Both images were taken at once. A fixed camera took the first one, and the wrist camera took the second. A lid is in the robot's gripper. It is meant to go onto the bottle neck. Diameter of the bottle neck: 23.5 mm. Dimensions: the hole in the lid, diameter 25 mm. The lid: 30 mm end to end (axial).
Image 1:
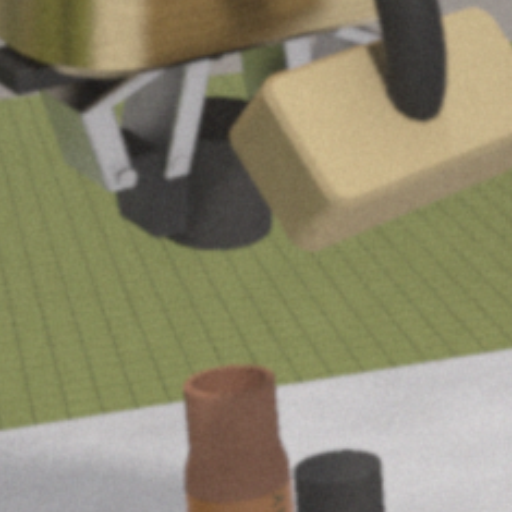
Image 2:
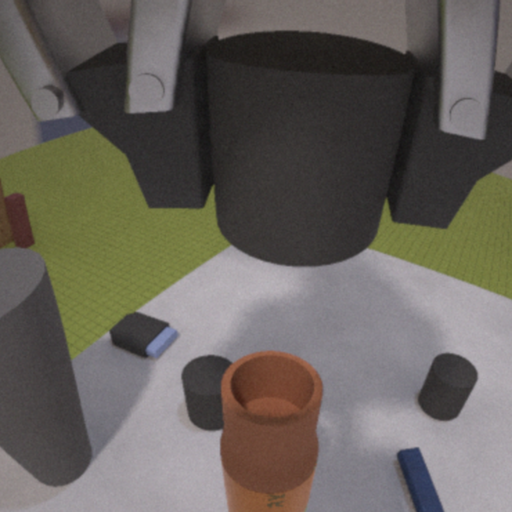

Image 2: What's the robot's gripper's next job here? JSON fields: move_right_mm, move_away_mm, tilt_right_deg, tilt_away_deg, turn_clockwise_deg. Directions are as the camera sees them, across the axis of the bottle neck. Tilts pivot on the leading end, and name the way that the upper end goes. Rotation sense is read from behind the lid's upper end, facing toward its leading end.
{"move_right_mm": -2.5, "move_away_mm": -4.0, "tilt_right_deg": 1, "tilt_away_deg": 13, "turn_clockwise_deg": 0}
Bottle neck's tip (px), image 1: (229, 379)
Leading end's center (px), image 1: (214, 225)
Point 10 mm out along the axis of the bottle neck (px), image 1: (225, 342)
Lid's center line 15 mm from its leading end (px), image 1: (216, 172)
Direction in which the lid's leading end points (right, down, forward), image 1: [-0.10, 0.93, 0.35]
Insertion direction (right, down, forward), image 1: [0.05, 0.98, 0.19]
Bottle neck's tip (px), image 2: (272, 383)
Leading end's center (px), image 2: (298, 213)
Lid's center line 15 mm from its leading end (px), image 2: (304, 137)
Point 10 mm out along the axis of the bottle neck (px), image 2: (274, 351)
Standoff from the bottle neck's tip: 39.6 mm
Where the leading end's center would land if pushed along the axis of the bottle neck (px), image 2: (284, 372)
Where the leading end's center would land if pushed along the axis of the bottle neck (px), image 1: (227, 373)
